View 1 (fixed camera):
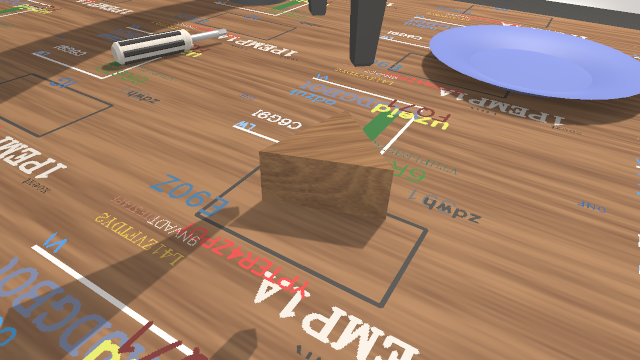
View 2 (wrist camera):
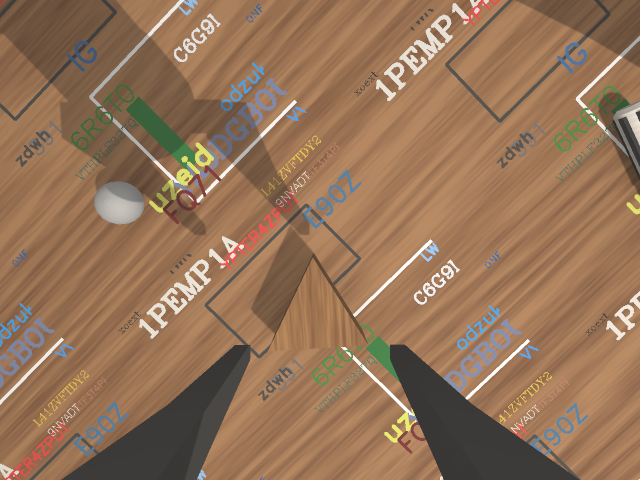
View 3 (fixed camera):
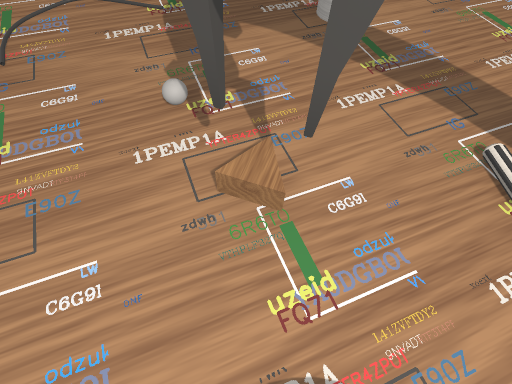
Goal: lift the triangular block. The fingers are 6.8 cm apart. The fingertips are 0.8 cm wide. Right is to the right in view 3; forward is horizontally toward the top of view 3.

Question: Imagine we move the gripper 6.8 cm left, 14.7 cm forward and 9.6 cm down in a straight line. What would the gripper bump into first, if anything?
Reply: The ball
